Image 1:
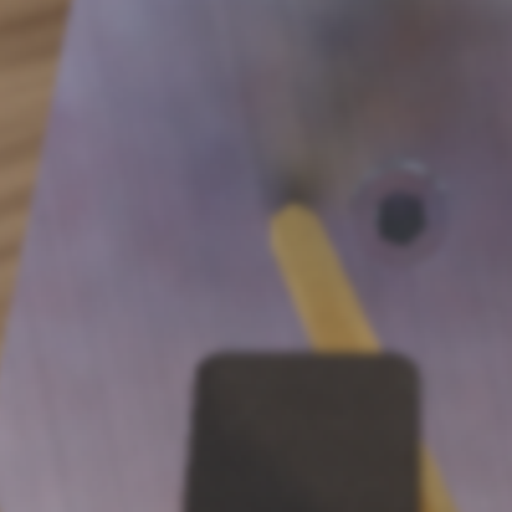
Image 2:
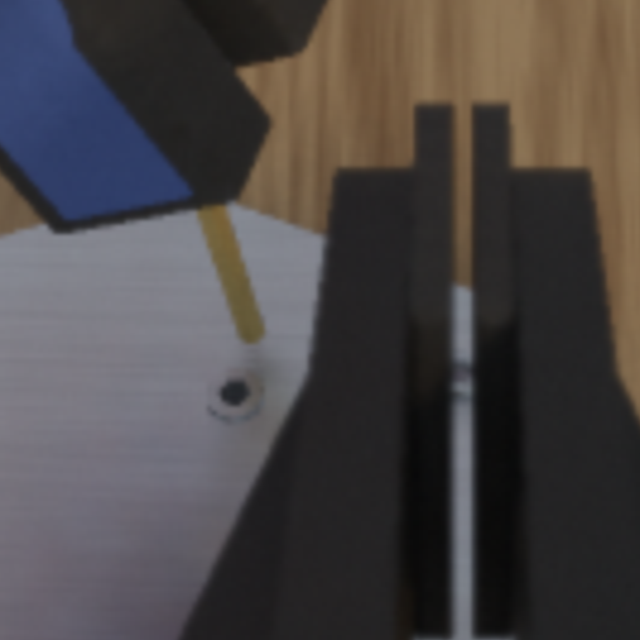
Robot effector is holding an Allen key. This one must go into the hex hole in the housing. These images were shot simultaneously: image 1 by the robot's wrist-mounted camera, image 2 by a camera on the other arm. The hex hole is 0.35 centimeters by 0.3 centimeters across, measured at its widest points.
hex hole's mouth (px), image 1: (400, 218)
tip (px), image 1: (293, 229)
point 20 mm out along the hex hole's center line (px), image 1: (413, 351)
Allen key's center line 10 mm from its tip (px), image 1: (319, 288)
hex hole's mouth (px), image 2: (234, 392)
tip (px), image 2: (252, 332)
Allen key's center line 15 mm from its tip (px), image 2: (229, 263)
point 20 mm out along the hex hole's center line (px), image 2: (206, 275)
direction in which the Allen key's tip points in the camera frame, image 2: [0.05, 0.45, 0.89]
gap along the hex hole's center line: 1.7 mm
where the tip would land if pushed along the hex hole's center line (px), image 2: (254, 341)
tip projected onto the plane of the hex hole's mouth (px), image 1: (293, 219)

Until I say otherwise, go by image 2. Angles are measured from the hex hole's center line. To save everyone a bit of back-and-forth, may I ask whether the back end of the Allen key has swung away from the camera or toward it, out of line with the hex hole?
Toward

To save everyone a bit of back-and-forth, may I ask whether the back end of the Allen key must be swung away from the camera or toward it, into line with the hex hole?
Away

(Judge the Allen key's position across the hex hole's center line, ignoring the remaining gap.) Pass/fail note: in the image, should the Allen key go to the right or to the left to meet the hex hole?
To the left

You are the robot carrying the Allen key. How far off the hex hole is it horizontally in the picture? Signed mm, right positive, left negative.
+3.1 mm

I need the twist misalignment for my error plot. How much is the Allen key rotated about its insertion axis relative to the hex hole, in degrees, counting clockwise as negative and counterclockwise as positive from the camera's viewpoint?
-11.4°

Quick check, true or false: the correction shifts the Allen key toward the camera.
True

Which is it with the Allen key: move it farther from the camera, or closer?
Move it closer to the camera, 5.6 mm.

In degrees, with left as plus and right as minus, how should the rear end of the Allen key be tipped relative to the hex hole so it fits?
-2.9°

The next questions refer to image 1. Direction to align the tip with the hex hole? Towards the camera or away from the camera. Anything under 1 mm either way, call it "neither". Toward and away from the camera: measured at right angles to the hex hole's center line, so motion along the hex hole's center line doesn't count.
neither

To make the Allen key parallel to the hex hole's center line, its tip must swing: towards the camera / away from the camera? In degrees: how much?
0.9 degrees towards
